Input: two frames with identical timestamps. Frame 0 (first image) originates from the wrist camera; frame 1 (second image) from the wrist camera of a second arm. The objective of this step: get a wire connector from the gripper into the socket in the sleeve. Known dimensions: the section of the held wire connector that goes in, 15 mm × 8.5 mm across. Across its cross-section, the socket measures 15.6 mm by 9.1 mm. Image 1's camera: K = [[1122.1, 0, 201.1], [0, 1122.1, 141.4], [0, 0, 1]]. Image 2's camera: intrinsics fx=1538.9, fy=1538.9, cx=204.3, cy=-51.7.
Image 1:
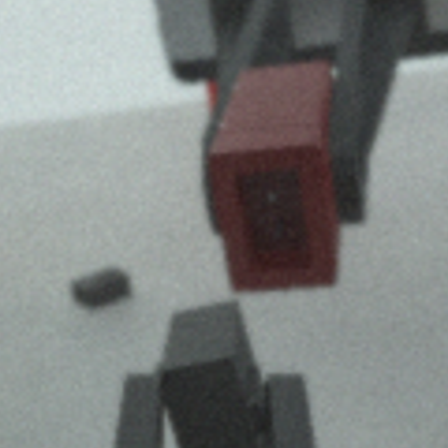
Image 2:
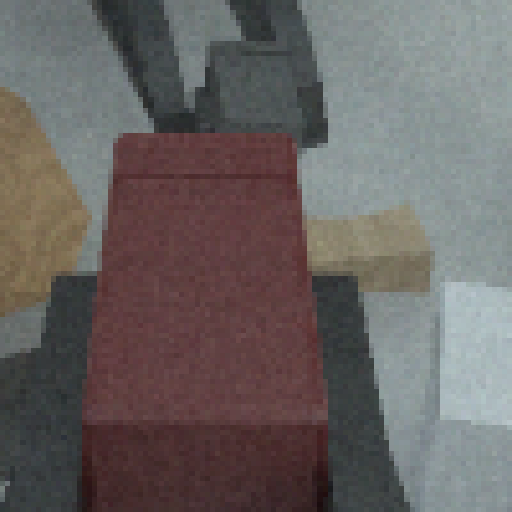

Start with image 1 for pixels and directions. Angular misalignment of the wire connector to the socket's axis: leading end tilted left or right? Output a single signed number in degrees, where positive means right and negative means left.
-4
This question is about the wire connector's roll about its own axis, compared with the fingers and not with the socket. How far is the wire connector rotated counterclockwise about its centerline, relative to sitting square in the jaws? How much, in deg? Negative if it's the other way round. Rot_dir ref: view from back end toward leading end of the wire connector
15
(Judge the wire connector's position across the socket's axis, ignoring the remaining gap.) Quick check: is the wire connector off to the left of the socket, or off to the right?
It's off to the left.
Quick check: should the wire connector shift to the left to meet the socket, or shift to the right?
It should shift to the right.
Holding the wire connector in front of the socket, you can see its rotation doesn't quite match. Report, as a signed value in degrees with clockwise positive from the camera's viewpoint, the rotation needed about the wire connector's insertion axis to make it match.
+6 degrees
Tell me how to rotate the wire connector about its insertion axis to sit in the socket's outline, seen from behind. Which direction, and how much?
Clockwise, 6 degrees
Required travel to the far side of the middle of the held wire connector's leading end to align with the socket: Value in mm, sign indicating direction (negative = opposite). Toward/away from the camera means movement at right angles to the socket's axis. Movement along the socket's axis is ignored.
-8
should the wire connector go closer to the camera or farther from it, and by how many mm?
closer to the camera, 8 mm
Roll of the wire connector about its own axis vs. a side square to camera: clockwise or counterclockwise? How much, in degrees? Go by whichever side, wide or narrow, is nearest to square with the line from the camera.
counterclockwise, 21°
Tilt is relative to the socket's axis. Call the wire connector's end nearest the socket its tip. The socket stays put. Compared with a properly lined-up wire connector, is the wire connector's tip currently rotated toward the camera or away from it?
The tip is rotated 5° away from the camera.
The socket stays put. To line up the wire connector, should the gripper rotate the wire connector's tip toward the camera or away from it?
Rotate the tip 5° toward the camera.
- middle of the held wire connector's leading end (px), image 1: (220, 357)
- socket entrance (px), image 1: (273, 221)
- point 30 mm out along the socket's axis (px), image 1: (250, 330)
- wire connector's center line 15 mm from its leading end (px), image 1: (212, 420)
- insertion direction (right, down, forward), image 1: [0.15, -0.36, 0.92]
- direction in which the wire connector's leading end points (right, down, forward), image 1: [0.07, -0.30, 0.95]
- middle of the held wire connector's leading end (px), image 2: (256, 180)
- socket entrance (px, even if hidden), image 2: (204, 245)
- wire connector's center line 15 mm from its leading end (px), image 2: (241, 111)
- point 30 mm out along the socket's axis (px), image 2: (204, 101)
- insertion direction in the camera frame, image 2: [0.00, 0.34, -0.94]
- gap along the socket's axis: 25 mm
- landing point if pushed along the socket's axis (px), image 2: (265, 310)
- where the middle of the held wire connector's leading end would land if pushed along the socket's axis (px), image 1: (242, 266)
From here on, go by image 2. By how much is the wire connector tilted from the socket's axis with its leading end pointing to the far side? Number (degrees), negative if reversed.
4
